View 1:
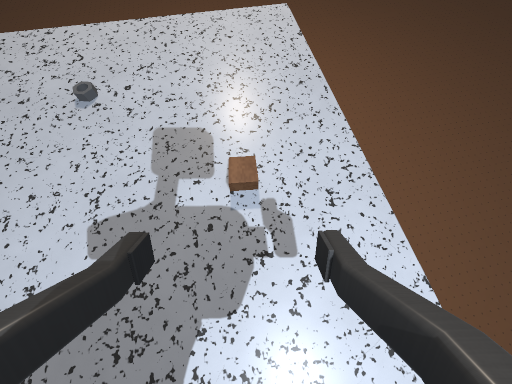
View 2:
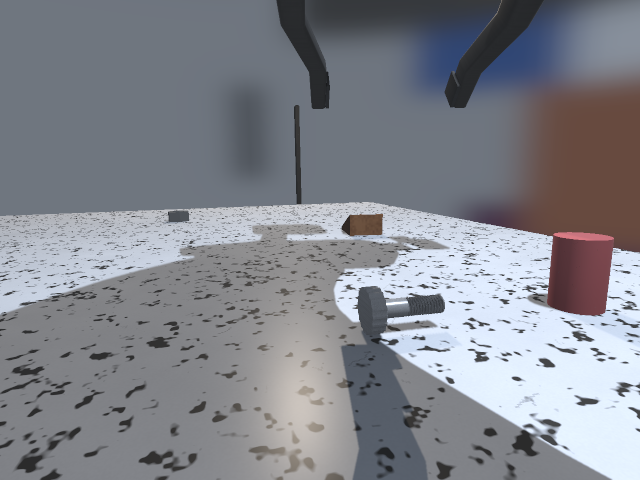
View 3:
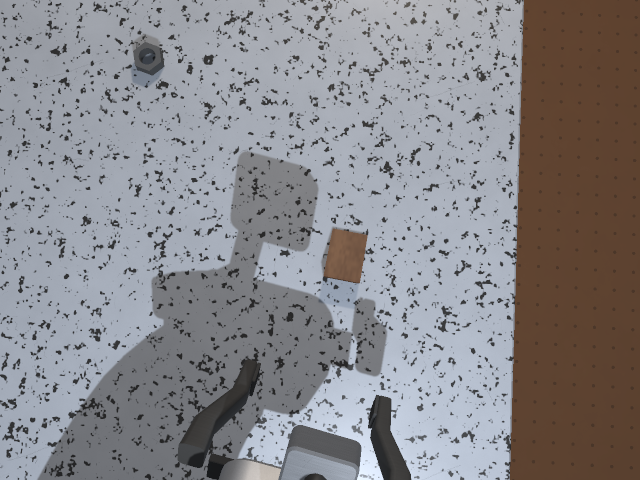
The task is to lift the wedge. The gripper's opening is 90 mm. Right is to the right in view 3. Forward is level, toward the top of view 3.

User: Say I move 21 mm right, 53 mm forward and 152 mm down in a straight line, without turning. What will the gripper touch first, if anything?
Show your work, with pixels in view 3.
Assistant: Path of the gripper's tip: (316, 386) to (337, 314)
Height above the table: 117 mm to -35 mm
After 118 mm, a finger hits the table at (387, 352).
Answer: The table
